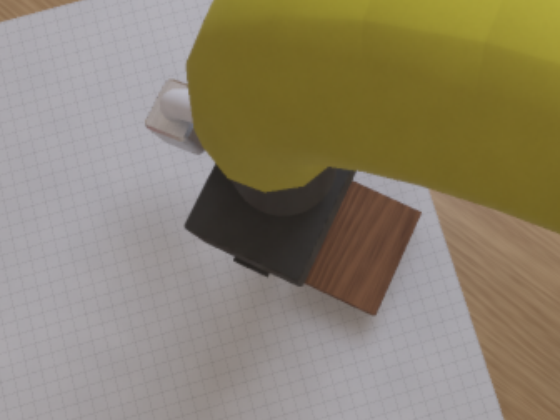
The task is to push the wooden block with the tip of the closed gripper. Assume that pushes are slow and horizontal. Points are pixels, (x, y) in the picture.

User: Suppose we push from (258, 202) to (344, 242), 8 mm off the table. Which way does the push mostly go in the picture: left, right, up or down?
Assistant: right

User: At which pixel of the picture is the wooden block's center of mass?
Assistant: (359, 247)

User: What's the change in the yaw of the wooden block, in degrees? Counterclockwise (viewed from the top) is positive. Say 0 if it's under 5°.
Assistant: 0
